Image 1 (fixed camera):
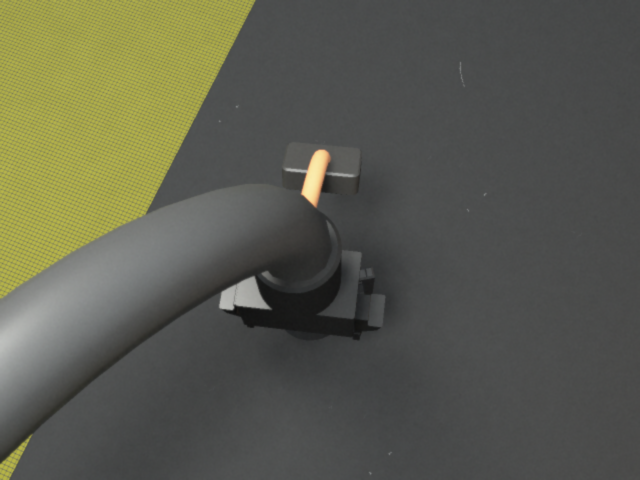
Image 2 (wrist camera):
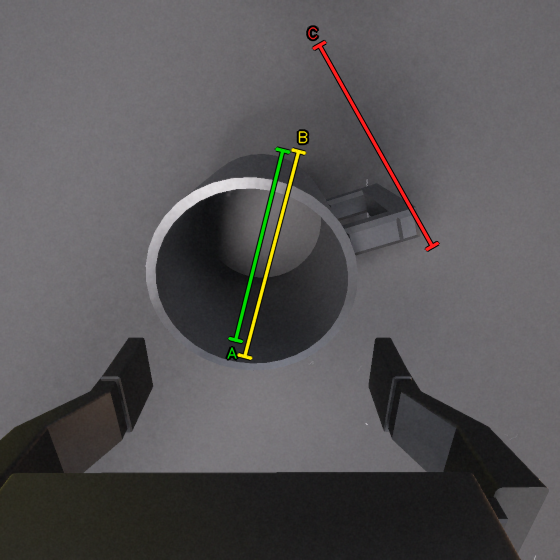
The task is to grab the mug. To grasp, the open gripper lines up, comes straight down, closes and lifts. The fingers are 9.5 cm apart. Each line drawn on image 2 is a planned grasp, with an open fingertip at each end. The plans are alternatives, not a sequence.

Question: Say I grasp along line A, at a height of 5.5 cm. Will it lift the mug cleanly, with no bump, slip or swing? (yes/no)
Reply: yes

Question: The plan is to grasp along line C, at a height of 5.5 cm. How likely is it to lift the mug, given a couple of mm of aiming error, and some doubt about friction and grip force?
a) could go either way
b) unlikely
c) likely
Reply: c
